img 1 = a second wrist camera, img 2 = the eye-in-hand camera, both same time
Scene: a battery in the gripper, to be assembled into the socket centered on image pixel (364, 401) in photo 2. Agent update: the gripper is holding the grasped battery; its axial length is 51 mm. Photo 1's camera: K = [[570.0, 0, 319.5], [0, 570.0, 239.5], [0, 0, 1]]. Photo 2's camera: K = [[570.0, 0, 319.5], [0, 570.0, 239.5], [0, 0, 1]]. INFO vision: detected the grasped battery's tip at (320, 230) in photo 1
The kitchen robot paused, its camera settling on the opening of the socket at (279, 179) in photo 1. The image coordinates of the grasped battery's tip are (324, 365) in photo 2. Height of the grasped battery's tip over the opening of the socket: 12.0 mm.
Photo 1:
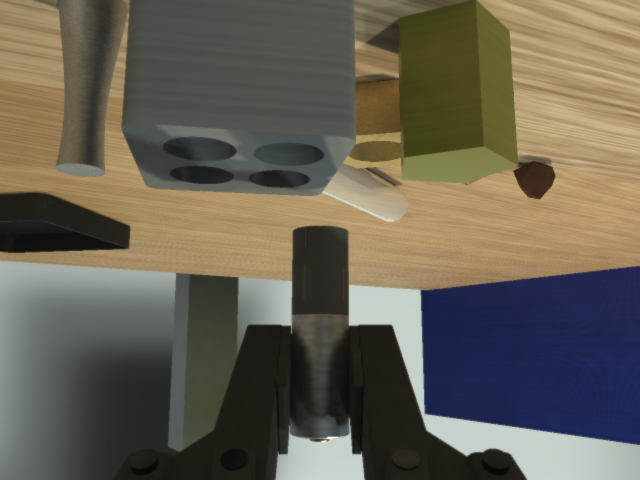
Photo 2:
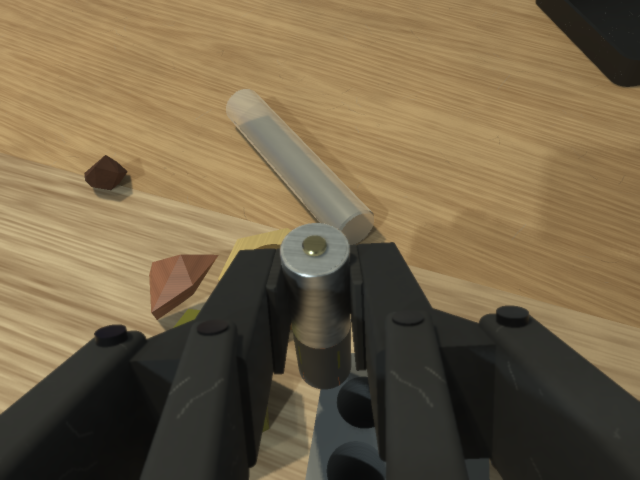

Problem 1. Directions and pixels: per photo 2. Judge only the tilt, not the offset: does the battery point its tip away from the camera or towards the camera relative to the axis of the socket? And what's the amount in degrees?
0°

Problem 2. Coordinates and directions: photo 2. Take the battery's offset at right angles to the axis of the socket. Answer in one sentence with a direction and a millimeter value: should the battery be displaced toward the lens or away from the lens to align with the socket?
It should be displaced 5.3 mm toward the lens.

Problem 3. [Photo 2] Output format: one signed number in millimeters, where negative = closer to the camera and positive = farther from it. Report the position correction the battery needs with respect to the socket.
-5.3
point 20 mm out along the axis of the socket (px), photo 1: (278, 258)
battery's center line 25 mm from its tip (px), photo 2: (320, 314)
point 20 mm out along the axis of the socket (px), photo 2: (364, 367)
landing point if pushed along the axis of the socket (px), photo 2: (326, 385)
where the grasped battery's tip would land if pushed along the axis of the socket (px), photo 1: (320, 185)
